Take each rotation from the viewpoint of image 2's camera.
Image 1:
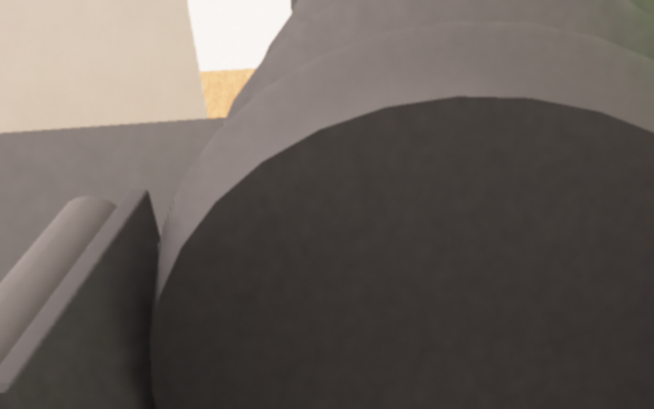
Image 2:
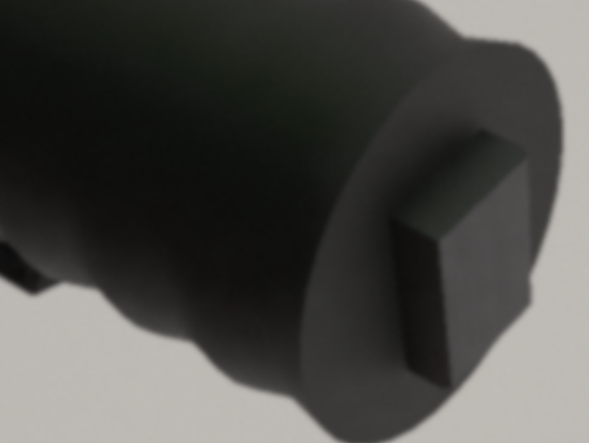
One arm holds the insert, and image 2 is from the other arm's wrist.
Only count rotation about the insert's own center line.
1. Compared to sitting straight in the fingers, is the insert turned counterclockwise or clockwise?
Counterclockwise

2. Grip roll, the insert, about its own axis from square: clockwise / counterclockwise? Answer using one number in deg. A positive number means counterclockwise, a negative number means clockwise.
17
